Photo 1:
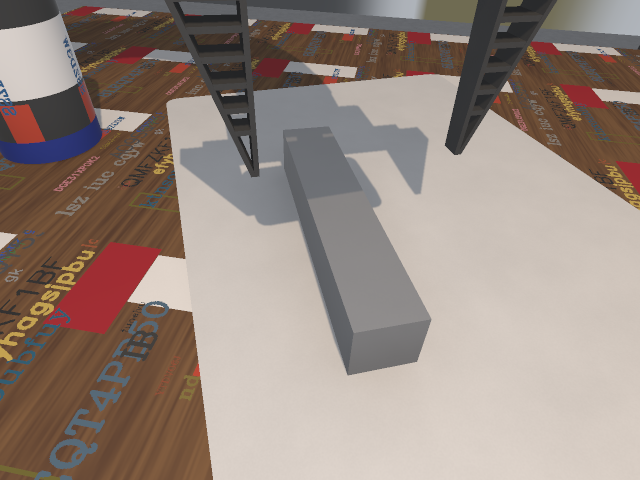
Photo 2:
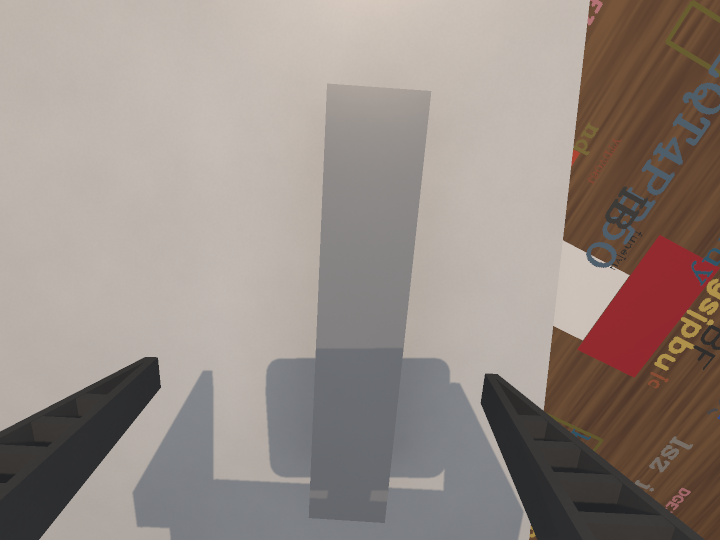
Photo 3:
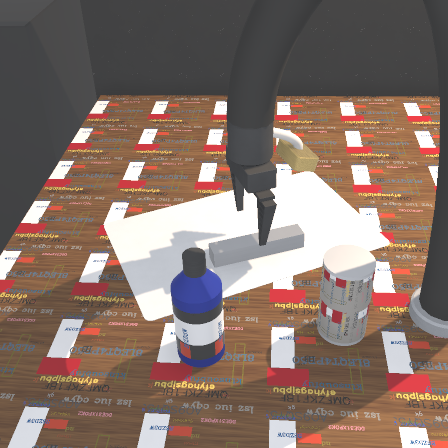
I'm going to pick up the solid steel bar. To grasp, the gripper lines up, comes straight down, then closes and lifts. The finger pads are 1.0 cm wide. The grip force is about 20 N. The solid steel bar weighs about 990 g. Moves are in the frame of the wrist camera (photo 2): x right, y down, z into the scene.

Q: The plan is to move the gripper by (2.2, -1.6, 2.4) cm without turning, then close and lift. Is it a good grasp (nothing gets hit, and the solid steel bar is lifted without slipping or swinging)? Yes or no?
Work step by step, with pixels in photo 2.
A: Open fingertips: (253, 311) and (524, 324)
Their height above the table: 1.8 cm
Way in: clear.
The fingers overlap it by 1.0 cm from their tips.
Width at the pads: 2.9 cm
Once gripped, the pads press on it head-on.
Weight: about 990 g
Center of mass: (360, 321), 0.3 cm horizontally from the middle of where it's gripped
The pads can hold that.
Answer: Yes

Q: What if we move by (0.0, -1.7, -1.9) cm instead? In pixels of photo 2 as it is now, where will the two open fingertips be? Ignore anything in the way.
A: (123, 322) and (505, 341)

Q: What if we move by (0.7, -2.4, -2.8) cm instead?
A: (133, 299) and (550, 319)
